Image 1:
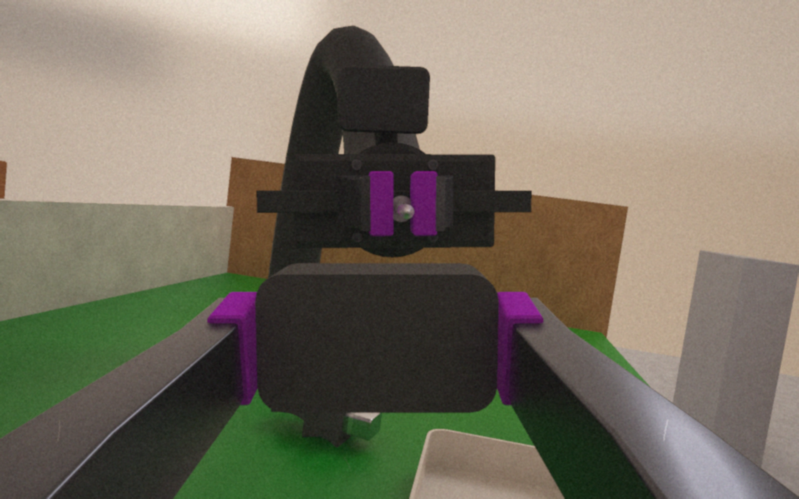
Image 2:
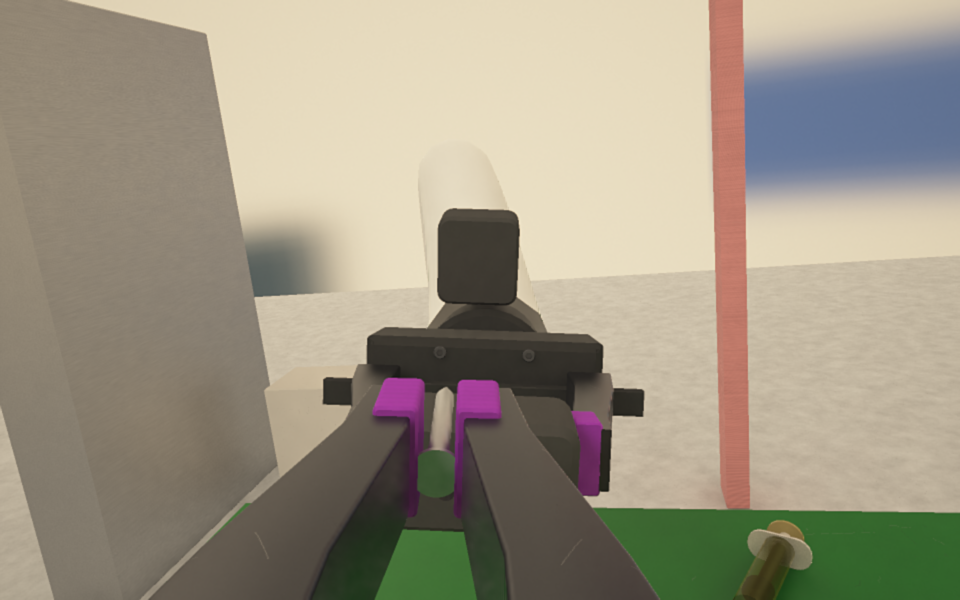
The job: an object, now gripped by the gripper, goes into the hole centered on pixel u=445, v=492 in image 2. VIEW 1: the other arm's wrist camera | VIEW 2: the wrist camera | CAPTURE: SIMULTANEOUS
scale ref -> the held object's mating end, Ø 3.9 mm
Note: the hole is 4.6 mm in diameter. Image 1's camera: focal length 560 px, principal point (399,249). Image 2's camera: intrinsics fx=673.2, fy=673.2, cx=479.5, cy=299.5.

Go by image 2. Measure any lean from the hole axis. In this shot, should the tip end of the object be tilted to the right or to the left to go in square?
It should be tilted to the right.
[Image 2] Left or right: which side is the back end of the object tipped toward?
Right
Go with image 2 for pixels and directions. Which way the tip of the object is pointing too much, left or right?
It points too much to the left.
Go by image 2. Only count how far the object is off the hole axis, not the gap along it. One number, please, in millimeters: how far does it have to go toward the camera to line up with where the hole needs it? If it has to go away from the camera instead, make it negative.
-29.5 mm
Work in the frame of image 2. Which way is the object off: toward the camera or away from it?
Toward the camera, 29.5 mm.
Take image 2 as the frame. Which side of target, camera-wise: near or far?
Near.
